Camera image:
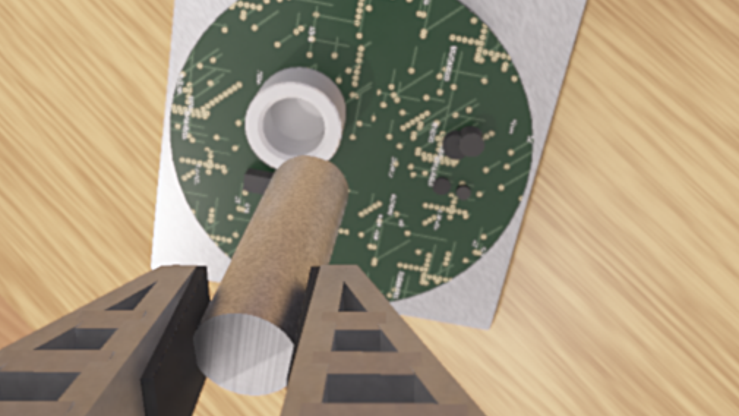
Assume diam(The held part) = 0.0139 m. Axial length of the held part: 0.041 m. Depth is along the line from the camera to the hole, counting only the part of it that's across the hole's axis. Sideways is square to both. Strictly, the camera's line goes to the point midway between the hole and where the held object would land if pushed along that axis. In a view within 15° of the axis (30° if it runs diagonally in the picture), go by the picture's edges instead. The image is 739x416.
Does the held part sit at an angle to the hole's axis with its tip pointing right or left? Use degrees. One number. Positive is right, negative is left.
2

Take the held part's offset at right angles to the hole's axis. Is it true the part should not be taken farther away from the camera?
No

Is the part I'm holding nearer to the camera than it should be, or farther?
It's nearer than it should be.

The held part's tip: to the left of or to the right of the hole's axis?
right

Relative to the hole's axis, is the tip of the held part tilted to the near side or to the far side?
near side

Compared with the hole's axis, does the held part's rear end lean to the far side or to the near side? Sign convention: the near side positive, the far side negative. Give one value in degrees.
-7
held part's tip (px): (310, 189)
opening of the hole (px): (293, 128)
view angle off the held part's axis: 34°
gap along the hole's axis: 44.8 mm
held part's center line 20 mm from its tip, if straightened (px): (293, 246)
